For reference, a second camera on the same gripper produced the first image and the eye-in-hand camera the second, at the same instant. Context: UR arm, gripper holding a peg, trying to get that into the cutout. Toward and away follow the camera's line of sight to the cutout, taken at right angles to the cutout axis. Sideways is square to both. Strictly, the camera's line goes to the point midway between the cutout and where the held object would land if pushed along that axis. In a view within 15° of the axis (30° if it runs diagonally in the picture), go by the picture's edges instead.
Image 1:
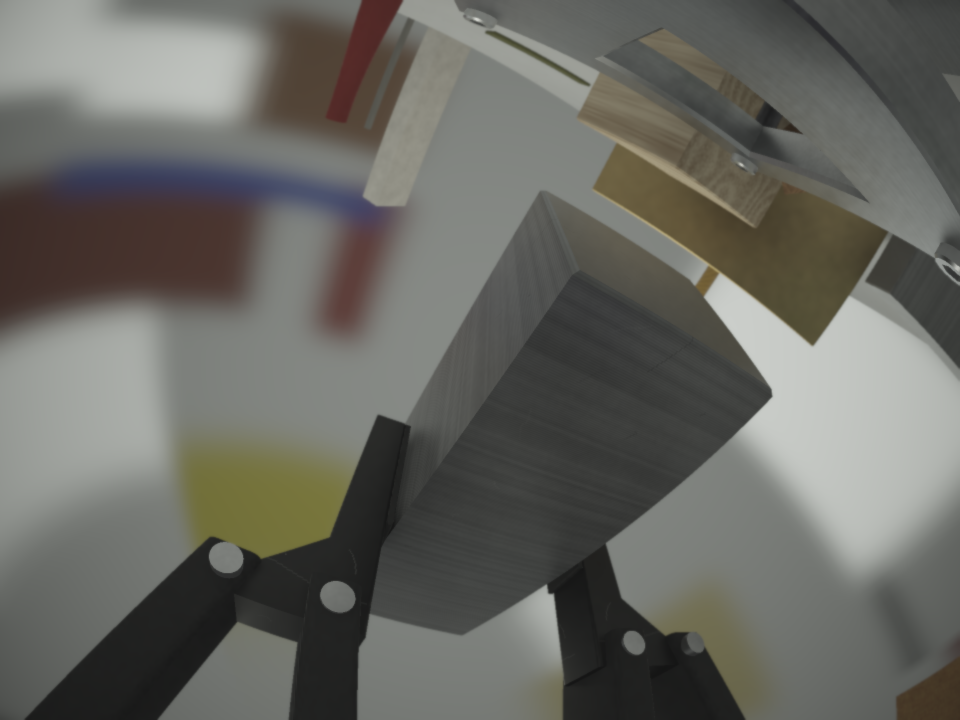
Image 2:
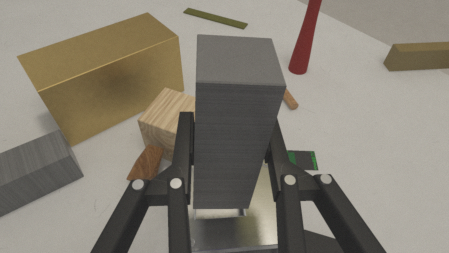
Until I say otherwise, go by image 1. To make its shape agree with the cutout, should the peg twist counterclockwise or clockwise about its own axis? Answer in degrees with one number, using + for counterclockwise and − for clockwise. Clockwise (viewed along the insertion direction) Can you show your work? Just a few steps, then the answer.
Across its leading end, its midline runs from (558, 219) to (725, 324)
Matched to the cutout, that would run from (558, 218) to (726, 326)
So it's rolled about 2° clockwise
So: 2

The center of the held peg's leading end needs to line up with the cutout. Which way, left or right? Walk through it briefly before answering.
Leading end at (653, 275), cutout at (721, 111)
Gap along the axis ≈ 26.8 mm
Pushed straight in, it lands at (746, 114)
Its miss has a component of 23.5 px right
Scale that way ≈ 7.15 px/mm
Offset = 23.5 / 7.15 = 3.3 mm
So: Left

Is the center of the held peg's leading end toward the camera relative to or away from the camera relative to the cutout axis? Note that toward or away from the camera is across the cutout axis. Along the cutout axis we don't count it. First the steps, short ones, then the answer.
Image 1: leading end at (653, 275), cutout at (721, 111)
Image 2: leading end at (219, 185), cutout at (218, 194)
Let g be the gap along the axis, d the offset away from image 1's camera, and s the offset to the right in image 1
s ≈ 3.3 mm
In image 1 it looks 24.6 mm out along the axis: 0.98 g + 0.22 d - 0.01 s = 24.6
In image 2 it looks 5.7 mm out along the axis: 0.47 g + 0.76 d - 0.45 s = 5.7
Solving: g = 26.7 mm, d = -7.1 mm
So: Toward

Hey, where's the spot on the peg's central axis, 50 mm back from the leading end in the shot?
(487, 480)

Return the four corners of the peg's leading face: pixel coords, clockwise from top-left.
(545, 190), (689, 279), (771, 388), (579, 269)

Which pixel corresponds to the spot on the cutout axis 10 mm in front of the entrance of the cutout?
(692, 165)

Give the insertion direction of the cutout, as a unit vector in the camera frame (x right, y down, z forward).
[0.39, -0.76, -0.51]

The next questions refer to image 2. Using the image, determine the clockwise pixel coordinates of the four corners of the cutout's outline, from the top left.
(194, 175), (238, 172), (244, 214), (195, 218)

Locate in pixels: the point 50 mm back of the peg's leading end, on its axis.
(227, 132)

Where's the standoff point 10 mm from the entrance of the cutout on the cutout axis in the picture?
(218, 187)

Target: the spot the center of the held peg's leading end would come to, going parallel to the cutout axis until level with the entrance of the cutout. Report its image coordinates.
(219, 204)

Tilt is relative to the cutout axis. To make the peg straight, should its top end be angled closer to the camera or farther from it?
It should be angled closer to the camera.

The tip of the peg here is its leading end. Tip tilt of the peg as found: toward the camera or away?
As found, the tip is tilted 2° toward the camera.
